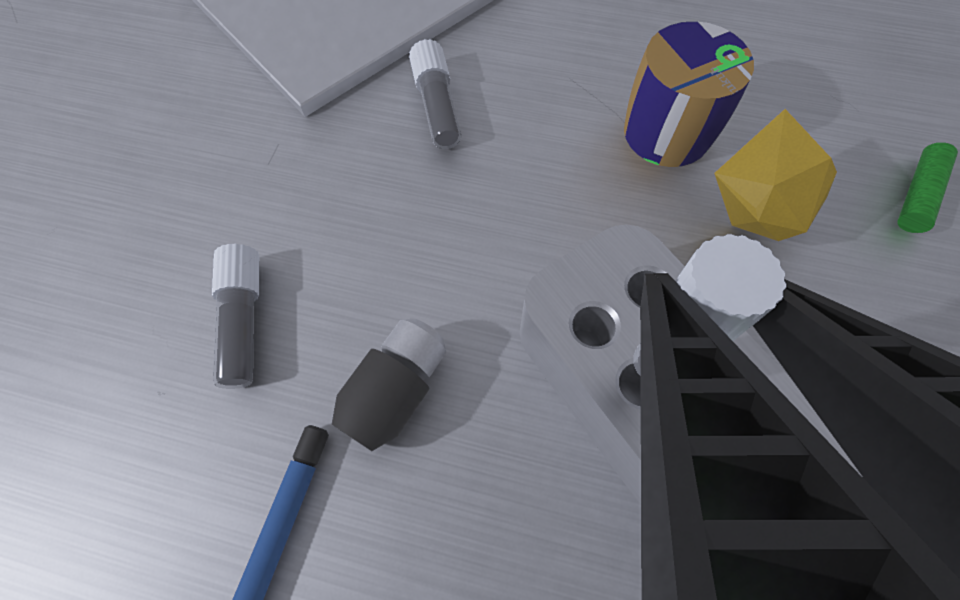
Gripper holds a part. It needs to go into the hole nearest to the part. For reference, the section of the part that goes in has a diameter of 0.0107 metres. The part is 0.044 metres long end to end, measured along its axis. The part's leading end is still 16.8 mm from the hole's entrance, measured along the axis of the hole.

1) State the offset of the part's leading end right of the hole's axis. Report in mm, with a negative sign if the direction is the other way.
-1.4
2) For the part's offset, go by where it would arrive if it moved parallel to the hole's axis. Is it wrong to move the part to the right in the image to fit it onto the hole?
No
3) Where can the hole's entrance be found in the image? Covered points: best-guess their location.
x=642, y=383
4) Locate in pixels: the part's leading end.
x=656, y=363
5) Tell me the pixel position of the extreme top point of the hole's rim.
x=639, y=361
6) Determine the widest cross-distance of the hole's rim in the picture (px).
48 px
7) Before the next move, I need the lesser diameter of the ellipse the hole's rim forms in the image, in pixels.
42 px
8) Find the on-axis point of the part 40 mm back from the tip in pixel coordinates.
x=728, y=284
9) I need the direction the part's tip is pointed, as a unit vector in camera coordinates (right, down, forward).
[0.03, 0.41, 0.91]
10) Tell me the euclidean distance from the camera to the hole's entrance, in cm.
14.0 cm
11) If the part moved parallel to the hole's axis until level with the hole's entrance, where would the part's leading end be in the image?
x=637, y=383
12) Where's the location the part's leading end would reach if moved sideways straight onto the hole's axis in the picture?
x=662, y=362
